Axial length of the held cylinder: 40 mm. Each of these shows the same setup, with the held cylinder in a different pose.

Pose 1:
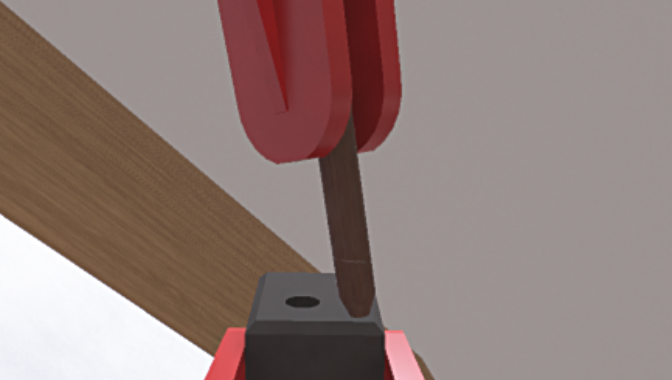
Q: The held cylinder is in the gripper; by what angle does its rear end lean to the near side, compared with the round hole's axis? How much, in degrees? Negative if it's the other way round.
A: 3
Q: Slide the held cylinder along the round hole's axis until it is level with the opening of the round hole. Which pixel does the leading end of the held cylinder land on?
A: [359, 324]
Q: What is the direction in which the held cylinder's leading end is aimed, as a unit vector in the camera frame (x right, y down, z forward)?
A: [0.15, 0.95, 0.27]

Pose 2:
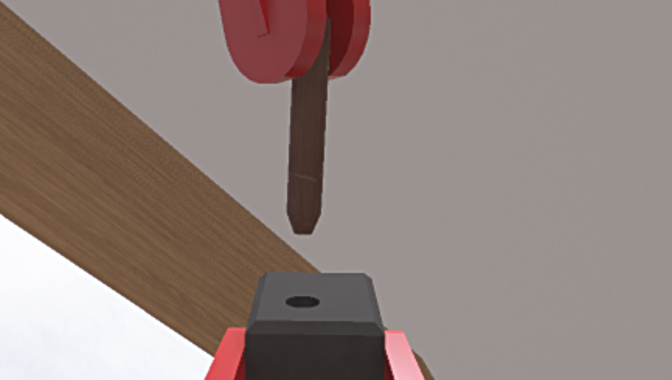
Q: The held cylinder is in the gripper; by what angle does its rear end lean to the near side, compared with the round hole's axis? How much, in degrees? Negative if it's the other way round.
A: -2
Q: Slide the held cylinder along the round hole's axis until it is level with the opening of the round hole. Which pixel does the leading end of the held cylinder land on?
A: [302, 301]
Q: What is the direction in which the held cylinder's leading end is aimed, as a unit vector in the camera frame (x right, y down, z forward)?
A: [-0.05, 0.98, 0.19]
